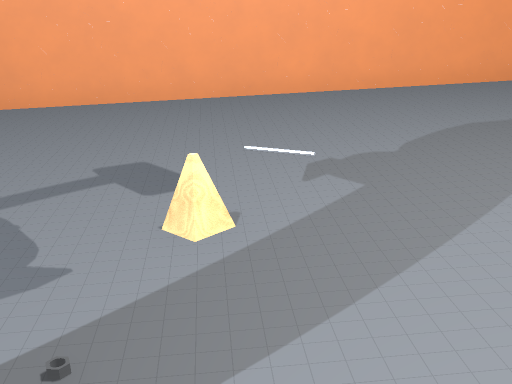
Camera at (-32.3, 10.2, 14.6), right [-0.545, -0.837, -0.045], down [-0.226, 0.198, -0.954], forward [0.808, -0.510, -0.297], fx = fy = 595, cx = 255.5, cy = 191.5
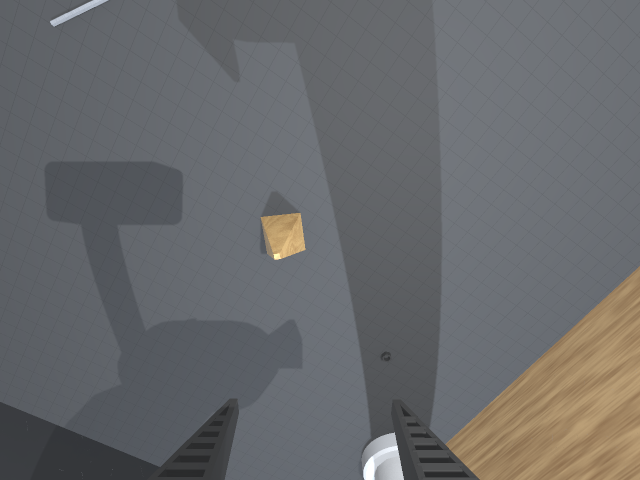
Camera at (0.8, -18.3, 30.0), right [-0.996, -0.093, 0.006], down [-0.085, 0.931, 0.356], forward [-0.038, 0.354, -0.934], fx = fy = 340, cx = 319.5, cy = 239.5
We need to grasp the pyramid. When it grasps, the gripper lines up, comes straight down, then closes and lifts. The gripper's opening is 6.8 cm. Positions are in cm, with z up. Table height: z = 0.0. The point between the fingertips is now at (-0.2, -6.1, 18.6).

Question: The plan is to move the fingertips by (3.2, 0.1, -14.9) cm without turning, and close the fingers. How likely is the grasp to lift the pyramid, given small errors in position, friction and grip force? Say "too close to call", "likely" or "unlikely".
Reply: too close to call

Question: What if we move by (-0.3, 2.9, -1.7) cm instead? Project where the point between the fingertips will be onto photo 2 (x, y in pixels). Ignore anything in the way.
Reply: (316, 421)

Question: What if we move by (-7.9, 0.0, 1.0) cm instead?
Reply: (500, 436)

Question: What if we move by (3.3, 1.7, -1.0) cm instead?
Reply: (245, 410)
